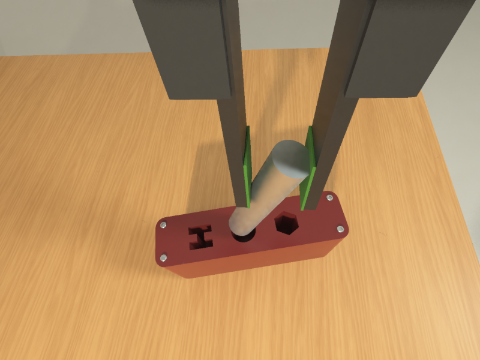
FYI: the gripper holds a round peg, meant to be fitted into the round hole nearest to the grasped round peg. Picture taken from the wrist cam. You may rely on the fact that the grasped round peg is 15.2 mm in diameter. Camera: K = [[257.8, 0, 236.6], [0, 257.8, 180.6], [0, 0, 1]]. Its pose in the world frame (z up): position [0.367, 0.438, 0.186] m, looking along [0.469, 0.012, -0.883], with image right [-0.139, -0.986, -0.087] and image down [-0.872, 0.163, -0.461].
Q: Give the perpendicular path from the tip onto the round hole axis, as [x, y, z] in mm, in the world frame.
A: [-1.4, -0.6, 0.0]
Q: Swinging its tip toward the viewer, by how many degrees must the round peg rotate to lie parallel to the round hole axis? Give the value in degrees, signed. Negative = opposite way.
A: 5
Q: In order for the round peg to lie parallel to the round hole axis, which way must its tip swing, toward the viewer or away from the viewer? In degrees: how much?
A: 5° toward
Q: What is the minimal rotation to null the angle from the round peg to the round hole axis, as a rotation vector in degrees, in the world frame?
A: [-17, 4, 0]
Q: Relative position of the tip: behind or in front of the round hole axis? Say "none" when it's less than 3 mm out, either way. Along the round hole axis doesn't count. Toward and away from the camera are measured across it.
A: none
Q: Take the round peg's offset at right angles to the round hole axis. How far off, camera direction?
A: 1 mm too far from the camera.
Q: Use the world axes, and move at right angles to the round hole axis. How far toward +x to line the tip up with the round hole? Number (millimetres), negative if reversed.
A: -1
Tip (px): (241, 223)
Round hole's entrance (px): (243, 229)
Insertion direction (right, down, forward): [0.09, 0.46, 0.88]
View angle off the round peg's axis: 21°
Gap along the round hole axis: 9 mm
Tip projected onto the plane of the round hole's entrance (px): (242, 227)
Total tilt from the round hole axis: 17°
